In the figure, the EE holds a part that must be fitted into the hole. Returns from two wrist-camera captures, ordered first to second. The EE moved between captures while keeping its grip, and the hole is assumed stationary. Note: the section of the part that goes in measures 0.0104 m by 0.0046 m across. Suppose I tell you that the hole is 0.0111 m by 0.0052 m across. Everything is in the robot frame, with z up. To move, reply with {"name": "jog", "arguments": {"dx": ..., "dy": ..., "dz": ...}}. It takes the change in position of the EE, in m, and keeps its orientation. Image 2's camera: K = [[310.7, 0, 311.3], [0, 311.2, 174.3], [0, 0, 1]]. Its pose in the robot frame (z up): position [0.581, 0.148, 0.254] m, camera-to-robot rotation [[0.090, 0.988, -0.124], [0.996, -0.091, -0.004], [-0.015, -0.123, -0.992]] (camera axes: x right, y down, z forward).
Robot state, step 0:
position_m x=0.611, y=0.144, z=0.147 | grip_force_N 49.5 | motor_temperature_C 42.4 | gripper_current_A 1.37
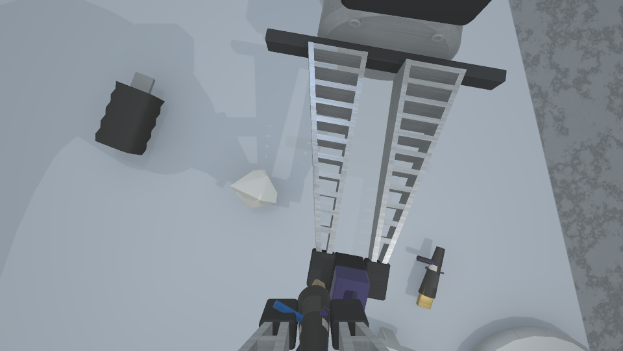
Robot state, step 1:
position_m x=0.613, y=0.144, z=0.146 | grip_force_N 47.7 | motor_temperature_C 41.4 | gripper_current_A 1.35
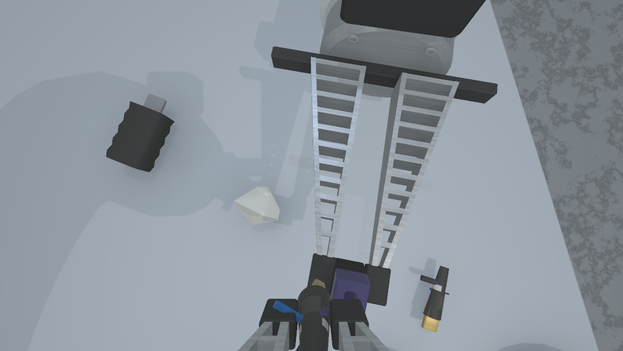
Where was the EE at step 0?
x=0.611, y=0.144, z=0.147
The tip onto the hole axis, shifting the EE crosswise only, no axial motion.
{"name": "jog", "arguments": {"dx": 0.006, "dy": 0.013, "dz": 0.000}}
